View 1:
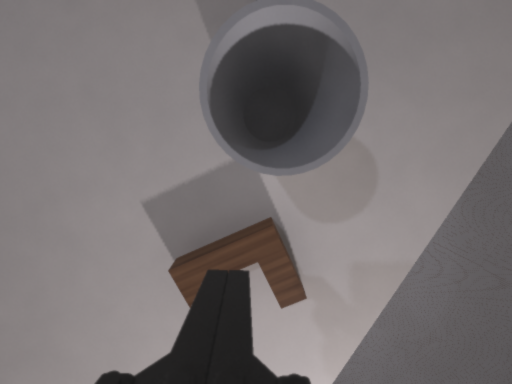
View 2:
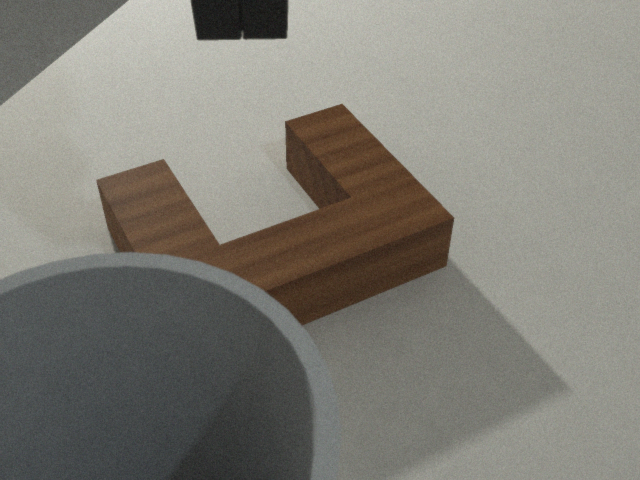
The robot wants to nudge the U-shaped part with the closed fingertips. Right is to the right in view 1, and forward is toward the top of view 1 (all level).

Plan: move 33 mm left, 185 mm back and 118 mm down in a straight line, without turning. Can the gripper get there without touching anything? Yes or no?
Yes
